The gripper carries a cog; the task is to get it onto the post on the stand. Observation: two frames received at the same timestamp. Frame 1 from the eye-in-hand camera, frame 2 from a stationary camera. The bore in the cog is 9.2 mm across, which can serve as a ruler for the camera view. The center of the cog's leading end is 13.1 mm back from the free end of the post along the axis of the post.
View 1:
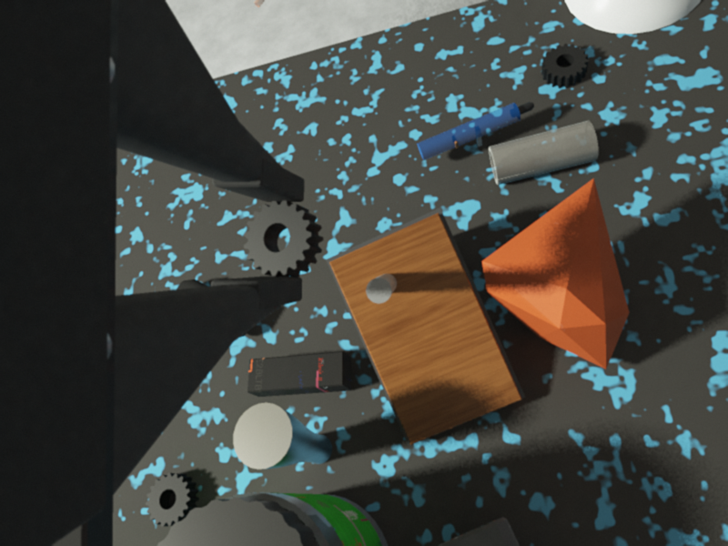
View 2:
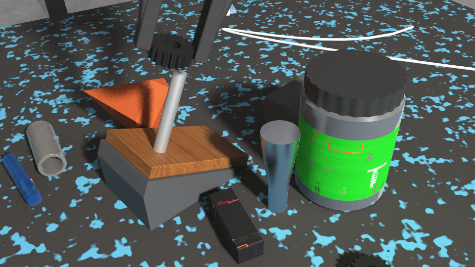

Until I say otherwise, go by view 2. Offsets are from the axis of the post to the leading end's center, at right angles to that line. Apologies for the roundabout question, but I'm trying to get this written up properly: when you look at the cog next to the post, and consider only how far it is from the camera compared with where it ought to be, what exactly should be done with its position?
Move it farther from the camera

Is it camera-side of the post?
Yes.

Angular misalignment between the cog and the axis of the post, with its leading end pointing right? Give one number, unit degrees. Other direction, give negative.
2

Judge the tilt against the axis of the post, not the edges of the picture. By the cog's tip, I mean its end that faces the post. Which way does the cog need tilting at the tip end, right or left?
Left

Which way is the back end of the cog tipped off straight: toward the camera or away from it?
The back end is tipped toward the camera.
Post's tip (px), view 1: (378,290)
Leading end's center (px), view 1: (290,241)
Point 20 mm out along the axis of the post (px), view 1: (374,294)
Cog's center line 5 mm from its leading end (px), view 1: (282,239)
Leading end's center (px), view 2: (169,57)
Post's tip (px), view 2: (180,71)
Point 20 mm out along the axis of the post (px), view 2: (188,40)
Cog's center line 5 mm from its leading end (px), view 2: (171,49)
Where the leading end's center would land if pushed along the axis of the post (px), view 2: (163,80)
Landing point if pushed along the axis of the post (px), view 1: (298,243)

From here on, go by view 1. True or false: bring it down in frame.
True

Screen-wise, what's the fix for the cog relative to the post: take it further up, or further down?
Take it further down on the screen.
